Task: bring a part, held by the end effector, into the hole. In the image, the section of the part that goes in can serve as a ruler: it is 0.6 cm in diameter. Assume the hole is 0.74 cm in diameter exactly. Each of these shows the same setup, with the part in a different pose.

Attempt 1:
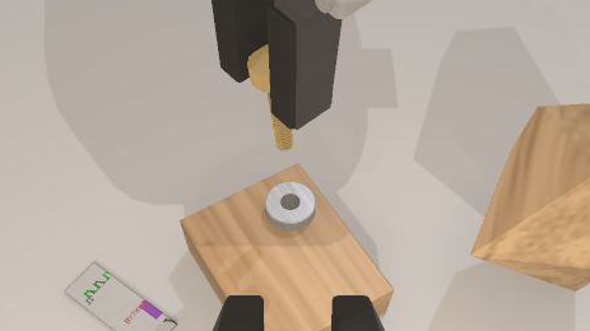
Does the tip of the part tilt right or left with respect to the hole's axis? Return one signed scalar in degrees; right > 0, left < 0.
5.9
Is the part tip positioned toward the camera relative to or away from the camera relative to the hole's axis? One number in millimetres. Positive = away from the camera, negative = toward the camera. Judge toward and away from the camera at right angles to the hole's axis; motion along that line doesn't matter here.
2
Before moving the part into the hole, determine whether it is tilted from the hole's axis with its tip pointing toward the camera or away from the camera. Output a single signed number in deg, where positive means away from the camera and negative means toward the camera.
-5.7
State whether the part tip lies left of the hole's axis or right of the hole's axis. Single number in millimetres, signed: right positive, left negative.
-2
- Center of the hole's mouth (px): [290, 201]

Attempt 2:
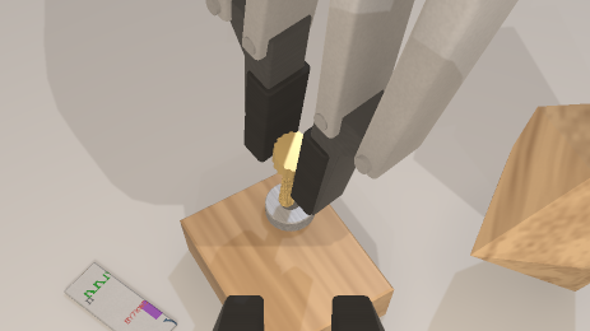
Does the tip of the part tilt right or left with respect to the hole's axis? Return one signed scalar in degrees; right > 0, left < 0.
-5.9
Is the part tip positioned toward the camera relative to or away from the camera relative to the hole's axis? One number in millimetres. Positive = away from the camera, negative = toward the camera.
-1
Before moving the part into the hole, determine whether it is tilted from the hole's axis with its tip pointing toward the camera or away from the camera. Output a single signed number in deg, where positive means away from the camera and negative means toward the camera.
8.0
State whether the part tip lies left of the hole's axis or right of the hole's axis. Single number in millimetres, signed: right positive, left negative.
-2
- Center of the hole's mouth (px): [290, 201]

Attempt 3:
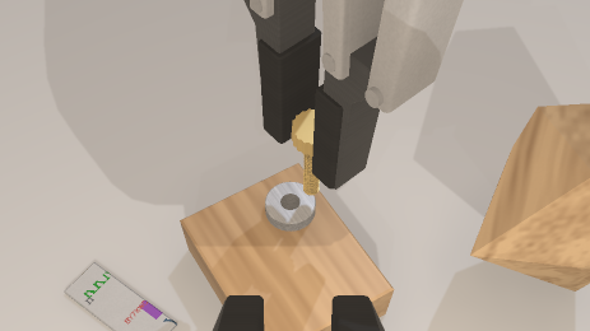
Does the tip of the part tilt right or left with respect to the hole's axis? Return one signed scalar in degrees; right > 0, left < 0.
-0.2
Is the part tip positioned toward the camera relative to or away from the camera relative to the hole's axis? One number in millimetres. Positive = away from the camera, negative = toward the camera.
1
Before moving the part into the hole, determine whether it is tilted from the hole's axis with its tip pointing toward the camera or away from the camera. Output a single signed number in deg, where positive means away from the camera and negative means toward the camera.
0.4
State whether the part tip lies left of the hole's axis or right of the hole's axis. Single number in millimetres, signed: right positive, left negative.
7
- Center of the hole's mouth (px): [290, 201]

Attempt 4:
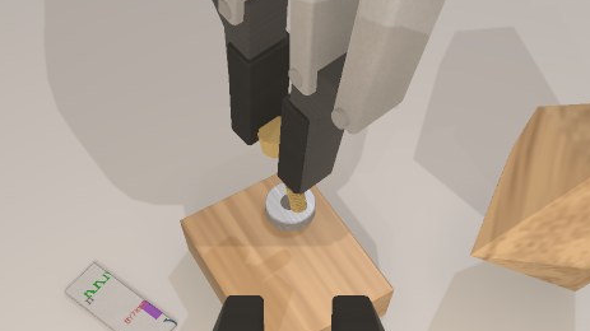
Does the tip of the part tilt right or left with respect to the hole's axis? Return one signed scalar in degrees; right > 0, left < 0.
11.3
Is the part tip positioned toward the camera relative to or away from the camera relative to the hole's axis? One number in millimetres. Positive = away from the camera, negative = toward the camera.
-10
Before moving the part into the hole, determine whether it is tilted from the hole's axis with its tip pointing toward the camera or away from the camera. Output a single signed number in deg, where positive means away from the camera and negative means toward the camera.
-13.2
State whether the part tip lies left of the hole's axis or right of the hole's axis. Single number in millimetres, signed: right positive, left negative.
3
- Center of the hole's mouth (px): [290, 201]

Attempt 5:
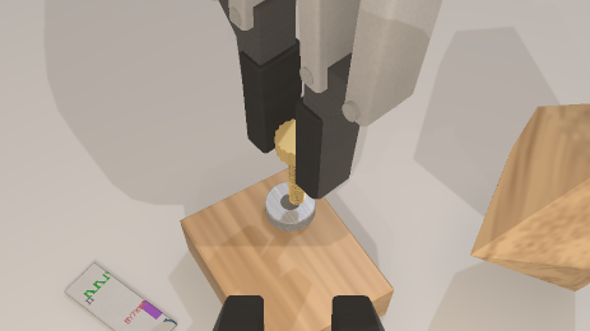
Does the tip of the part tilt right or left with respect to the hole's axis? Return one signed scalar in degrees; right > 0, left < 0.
0.0
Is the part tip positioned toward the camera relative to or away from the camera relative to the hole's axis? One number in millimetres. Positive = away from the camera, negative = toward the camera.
-3
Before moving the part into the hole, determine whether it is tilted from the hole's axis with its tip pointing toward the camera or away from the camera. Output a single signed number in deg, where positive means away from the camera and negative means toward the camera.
0.0
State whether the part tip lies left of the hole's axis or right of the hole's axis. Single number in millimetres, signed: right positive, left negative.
2
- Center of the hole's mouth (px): [290, 201]

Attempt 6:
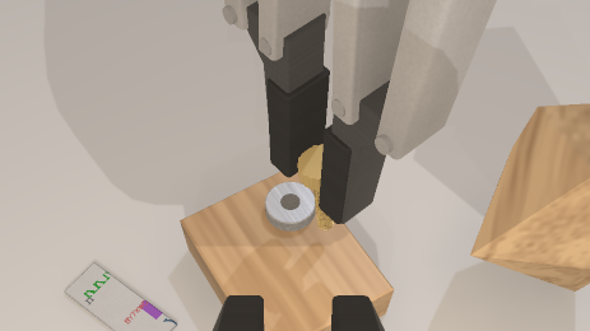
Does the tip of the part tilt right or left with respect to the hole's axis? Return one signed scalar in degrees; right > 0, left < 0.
6.1
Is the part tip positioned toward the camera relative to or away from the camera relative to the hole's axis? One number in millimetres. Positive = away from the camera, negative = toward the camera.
-11
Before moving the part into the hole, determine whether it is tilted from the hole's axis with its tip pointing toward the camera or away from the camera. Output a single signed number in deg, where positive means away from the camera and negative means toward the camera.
-2.7
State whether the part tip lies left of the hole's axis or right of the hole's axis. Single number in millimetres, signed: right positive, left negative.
13
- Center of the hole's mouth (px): [290, 201]

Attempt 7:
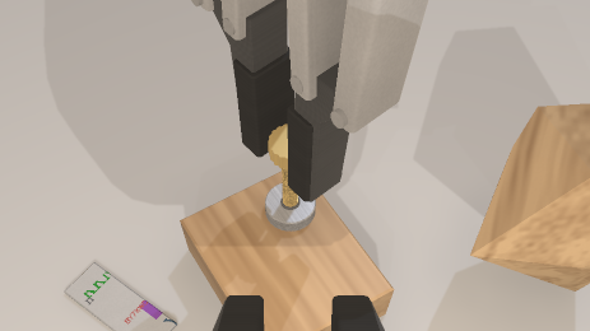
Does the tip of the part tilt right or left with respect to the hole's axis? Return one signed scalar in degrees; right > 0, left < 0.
0.0
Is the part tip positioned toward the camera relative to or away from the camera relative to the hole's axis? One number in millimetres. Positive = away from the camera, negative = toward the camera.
0
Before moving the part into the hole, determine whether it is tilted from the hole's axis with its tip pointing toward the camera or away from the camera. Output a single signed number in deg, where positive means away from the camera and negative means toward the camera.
0.0
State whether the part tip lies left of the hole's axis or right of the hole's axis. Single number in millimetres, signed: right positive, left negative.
0
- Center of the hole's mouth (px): [290, 201]

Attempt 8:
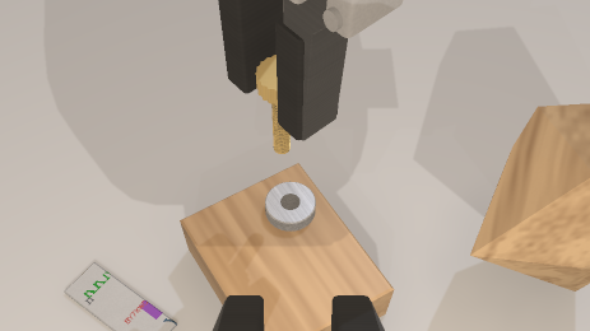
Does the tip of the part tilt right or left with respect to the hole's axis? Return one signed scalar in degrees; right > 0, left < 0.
0.0
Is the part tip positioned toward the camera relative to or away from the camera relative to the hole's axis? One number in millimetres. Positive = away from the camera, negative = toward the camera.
5
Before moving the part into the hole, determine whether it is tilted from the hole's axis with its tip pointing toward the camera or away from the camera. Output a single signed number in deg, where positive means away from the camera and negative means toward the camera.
0.0
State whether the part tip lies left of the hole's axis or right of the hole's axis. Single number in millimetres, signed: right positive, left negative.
-3
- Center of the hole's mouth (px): [290, 201]
